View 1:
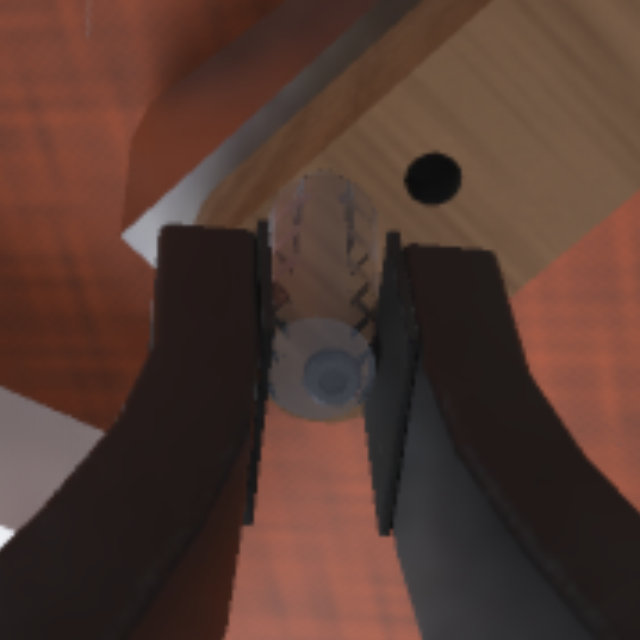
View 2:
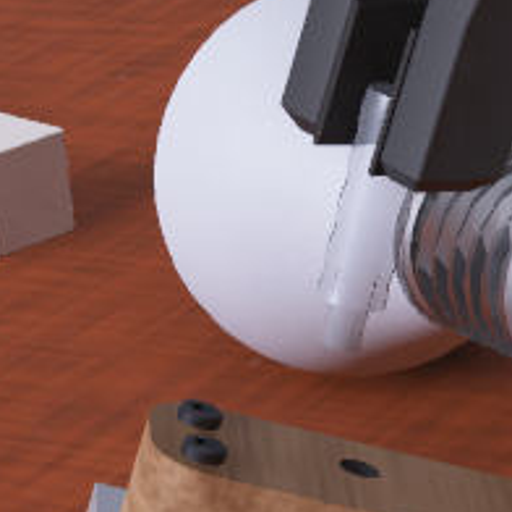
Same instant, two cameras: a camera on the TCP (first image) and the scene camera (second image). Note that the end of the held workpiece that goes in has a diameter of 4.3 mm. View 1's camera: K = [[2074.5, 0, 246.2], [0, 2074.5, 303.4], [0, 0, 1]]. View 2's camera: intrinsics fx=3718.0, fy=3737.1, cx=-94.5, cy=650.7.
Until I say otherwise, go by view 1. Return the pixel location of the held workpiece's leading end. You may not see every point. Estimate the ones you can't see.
[324, 195]
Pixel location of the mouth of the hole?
[433, 179]
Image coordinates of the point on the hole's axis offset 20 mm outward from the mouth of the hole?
[459, 288]
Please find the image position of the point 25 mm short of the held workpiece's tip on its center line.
[319, 348]
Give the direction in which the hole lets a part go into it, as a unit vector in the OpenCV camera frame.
[-0.01, -0.44, 0.90]
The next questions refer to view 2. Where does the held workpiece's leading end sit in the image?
[339, 344]
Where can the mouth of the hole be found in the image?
[359, 468]
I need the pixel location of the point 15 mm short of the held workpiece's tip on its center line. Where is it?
[373, 210]
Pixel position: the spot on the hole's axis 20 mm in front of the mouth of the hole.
[414, 294]
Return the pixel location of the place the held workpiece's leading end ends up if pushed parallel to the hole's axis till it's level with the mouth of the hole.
[313, 429]
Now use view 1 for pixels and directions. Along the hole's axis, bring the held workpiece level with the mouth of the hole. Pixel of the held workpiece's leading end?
[318, 146]
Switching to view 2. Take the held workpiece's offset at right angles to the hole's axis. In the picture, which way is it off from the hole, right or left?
left
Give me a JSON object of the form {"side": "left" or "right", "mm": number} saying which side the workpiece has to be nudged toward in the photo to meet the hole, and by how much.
{"side": "right", "mm": 6}
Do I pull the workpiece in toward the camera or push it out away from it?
Pull it in toward the camera, 7 mm.
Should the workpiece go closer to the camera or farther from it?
Closer
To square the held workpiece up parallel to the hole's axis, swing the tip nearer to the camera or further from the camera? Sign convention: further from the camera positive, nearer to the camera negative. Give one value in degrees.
2
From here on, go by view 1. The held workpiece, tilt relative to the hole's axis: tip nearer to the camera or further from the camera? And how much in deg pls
Further, 1 deg
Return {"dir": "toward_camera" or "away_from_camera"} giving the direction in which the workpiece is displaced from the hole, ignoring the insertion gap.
{"dir": "toward_camera"}
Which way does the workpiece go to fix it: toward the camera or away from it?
Away from the camera, 5 mm.
